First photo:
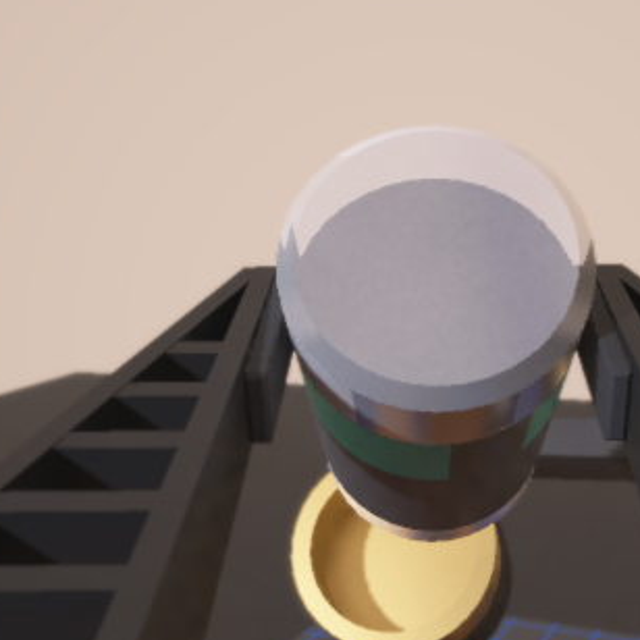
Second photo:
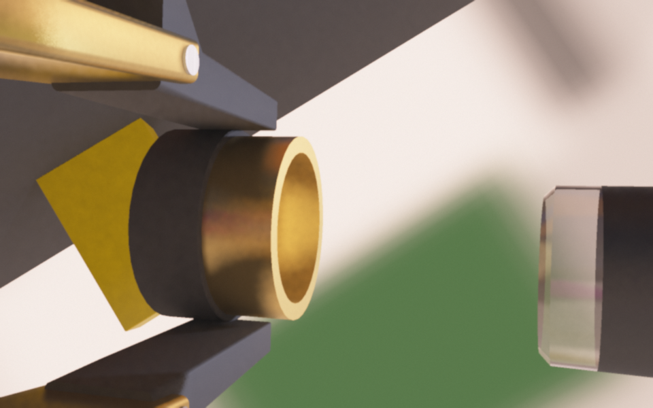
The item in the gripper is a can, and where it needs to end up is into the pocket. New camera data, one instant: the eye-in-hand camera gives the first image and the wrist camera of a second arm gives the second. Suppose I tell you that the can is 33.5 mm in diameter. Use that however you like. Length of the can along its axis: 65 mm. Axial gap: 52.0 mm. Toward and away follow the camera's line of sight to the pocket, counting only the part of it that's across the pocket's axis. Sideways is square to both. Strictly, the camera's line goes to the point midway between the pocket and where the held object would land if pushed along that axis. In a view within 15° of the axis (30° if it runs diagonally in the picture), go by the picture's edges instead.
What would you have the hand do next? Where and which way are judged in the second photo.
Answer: Tilt the can's tail end 8 degrees away from the camera, pivoting on its leading end. Move the can 7.1 mm up in the image and 14.0 mm away from the camera. Then guide it straight in.
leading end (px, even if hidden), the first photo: [431, 440]
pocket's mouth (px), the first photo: [392, 545]
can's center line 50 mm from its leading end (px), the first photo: [434, 311]
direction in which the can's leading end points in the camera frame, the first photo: [0.00, 0.39, 0.92]
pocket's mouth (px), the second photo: [300, 227]
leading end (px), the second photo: [542, 273]
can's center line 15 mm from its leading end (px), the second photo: [630, 279]
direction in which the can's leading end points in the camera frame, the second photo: [-0.93, -0.02, 0.37]
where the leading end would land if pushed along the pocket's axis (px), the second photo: [280, 259]
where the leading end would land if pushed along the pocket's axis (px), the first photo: [464, 520]
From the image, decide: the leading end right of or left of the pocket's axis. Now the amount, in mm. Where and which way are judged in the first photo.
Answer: right, 15.4 mm
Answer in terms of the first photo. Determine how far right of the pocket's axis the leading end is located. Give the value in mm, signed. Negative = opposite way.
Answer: 15.4
